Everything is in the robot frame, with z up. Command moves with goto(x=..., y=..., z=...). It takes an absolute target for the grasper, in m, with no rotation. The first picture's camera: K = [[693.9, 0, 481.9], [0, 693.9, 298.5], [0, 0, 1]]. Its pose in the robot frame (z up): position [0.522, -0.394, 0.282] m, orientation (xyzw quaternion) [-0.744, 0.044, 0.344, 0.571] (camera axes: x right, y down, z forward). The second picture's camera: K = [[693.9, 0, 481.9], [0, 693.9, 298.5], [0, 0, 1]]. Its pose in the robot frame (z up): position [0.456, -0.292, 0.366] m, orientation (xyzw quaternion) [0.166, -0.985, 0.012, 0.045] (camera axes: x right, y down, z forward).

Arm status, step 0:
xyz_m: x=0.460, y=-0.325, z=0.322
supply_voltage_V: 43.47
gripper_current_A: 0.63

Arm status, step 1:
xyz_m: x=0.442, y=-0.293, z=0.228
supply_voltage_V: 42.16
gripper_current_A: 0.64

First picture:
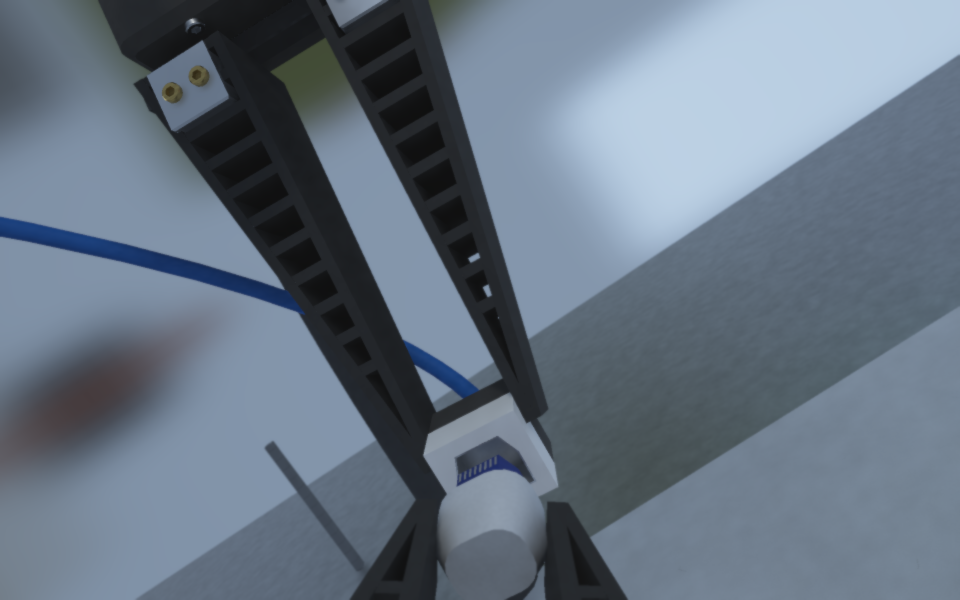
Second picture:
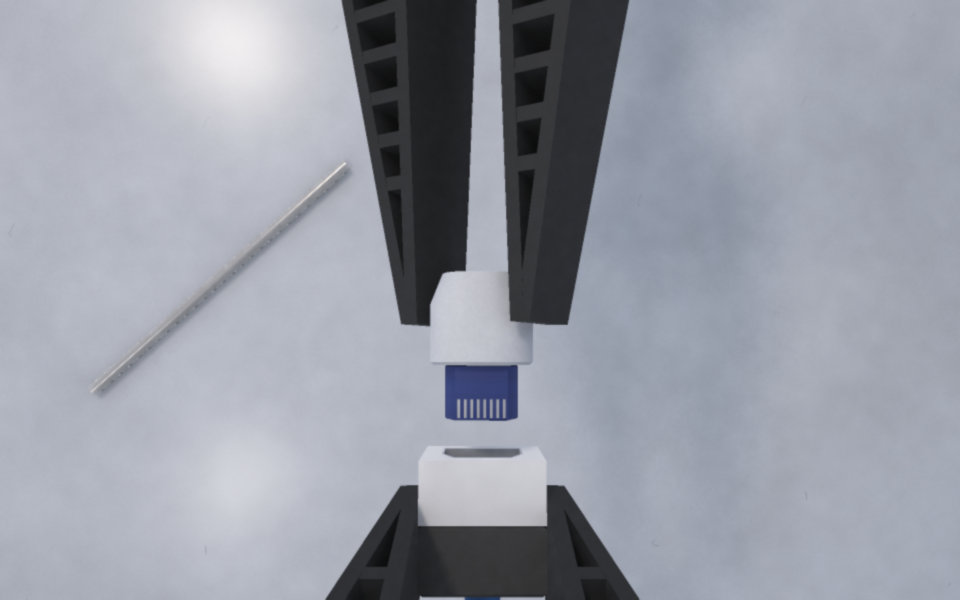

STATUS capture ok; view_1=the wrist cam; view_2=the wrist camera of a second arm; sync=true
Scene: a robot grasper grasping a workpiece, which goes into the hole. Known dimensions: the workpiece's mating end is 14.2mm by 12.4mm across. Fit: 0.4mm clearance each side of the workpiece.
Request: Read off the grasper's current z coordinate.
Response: 0.228
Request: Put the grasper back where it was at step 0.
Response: goto(x=0.460, y=-0.325, z=0.322)
